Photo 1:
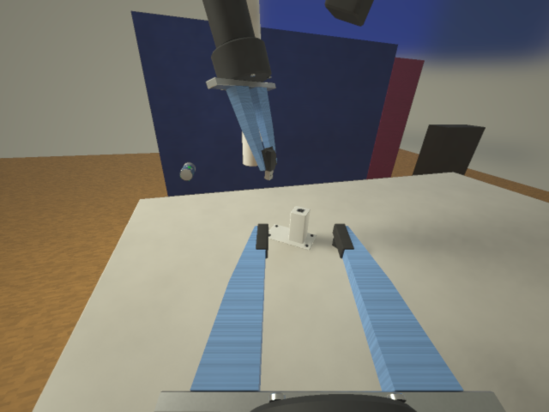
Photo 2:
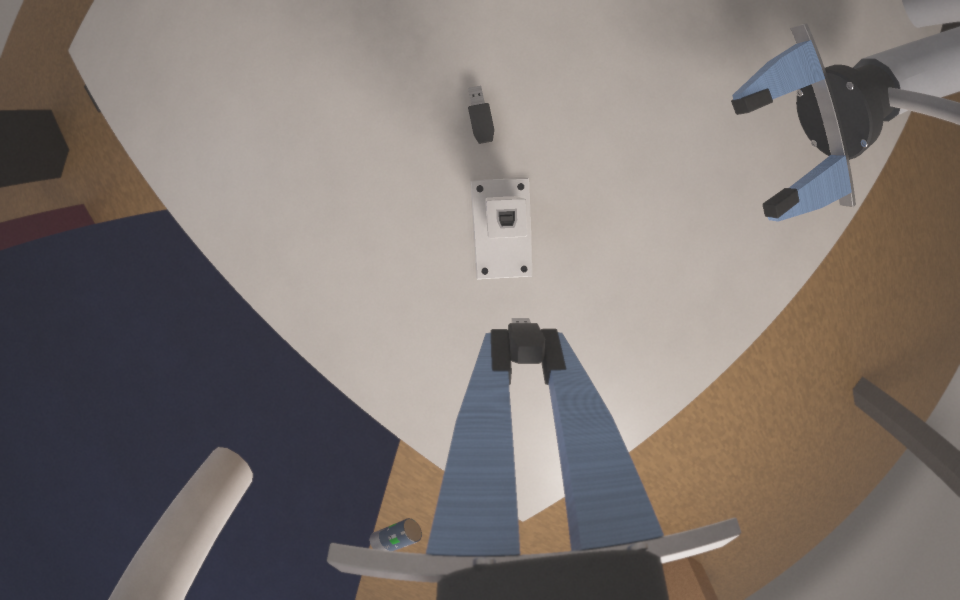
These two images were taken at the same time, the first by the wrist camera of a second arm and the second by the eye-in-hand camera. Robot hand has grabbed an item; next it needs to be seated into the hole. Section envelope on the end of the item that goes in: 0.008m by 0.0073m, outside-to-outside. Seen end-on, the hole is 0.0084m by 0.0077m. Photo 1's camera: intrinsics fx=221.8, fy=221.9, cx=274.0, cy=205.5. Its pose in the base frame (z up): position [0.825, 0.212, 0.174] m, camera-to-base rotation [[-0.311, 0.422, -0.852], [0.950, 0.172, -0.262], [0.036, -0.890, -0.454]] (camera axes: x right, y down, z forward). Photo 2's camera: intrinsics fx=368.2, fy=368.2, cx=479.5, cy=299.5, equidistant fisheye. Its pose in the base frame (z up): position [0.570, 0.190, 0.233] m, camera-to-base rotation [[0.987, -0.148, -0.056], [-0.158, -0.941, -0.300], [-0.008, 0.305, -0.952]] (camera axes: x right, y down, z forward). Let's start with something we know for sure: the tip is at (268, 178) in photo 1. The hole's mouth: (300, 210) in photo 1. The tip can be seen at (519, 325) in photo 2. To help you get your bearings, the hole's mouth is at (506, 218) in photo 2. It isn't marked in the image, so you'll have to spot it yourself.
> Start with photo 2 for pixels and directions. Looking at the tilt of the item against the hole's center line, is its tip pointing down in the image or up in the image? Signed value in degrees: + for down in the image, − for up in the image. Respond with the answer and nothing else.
4

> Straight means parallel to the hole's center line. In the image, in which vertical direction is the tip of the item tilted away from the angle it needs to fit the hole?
Down

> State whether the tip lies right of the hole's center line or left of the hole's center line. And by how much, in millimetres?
right, 5 mm

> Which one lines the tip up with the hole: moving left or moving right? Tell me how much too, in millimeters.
left, 5 mm

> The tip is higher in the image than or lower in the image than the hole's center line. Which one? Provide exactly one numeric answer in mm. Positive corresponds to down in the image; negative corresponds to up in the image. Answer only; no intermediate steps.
45
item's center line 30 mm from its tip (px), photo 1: (270, 155)
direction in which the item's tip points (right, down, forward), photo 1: [-0.10, 0.87, 0.49]
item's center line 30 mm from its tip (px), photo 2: (528, 349)
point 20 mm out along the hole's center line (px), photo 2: (509, 222)
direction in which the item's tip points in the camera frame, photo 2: [0.00, -0.23, 0.97]
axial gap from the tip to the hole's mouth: 35 mm
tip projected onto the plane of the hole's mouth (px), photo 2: (513, 301)
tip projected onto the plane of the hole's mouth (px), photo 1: (267, 203)
